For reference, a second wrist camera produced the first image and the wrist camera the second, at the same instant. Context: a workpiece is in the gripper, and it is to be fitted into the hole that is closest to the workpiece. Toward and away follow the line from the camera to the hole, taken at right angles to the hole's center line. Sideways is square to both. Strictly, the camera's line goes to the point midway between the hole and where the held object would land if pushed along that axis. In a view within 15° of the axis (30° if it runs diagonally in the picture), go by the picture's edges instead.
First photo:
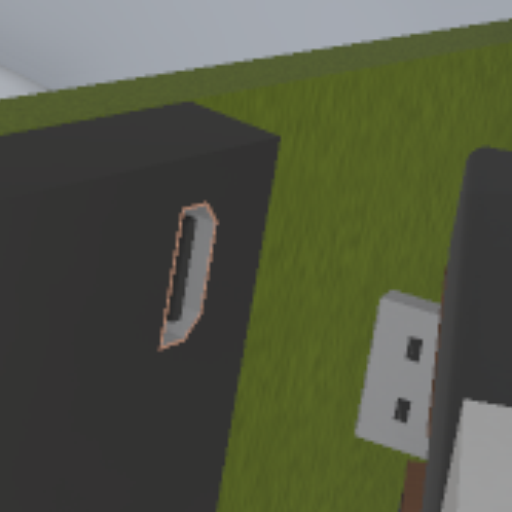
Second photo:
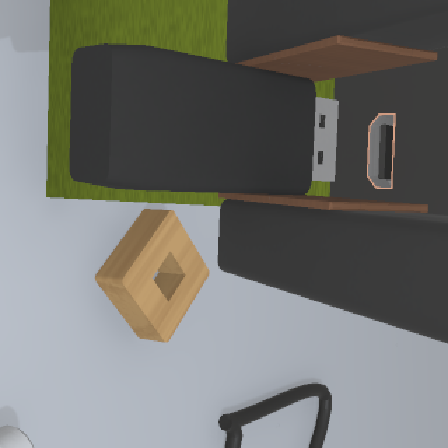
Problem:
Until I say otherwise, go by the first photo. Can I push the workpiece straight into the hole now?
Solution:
Not yet. Tilt the workpiece's back end 6.7 degrees toward the bottom of the picture and 11.7 degrees nearer to the camera, pivoting on its tip. Then guide it straight in.
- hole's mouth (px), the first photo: [190, 273]
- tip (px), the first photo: [375, 359]
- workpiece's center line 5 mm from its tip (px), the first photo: [423, 374]
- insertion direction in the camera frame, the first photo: [-0.84, -0.27, 0.48]
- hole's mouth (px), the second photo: [380, 151]
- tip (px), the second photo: [327, 141]
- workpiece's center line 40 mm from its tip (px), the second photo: [135, 119]
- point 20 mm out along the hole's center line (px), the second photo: [337, 143]
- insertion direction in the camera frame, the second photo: [0.46, -0.03, 0.89]
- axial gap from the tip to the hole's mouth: 23.7 mm
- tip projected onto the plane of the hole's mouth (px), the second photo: [380, 151]
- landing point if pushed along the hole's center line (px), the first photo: [189, 273]
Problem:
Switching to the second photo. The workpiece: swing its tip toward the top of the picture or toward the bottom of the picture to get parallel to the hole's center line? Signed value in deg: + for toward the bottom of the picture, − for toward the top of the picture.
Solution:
2.6
